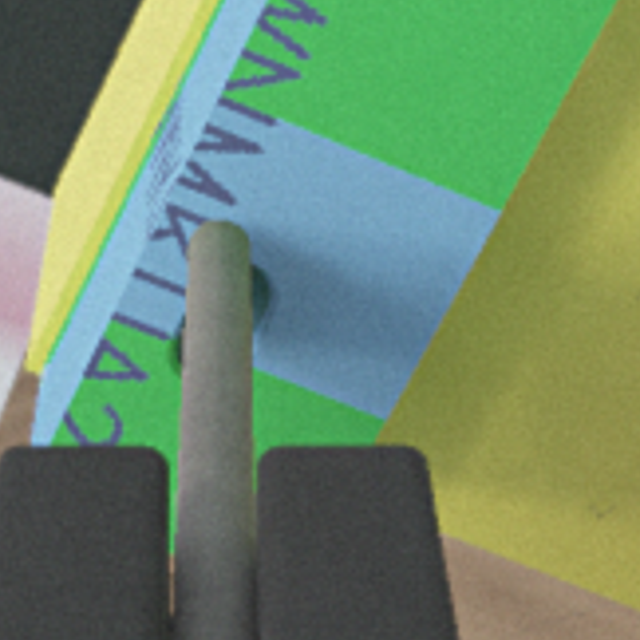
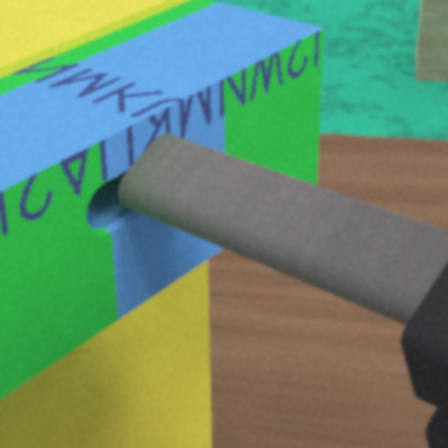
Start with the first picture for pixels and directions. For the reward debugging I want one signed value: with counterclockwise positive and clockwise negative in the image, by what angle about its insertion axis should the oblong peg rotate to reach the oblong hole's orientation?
-24°

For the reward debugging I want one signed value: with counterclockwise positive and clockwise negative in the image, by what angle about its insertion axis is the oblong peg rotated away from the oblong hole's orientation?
24°

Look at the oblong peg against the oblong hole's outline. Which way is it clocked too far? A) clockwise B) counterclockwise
B

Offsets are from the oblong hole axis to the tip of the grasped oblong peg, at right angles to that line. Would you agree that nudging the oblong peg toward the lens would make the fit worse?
Yes

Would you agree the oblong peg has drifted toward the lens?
Yes

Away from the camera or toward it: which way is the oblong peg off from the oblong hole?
toward
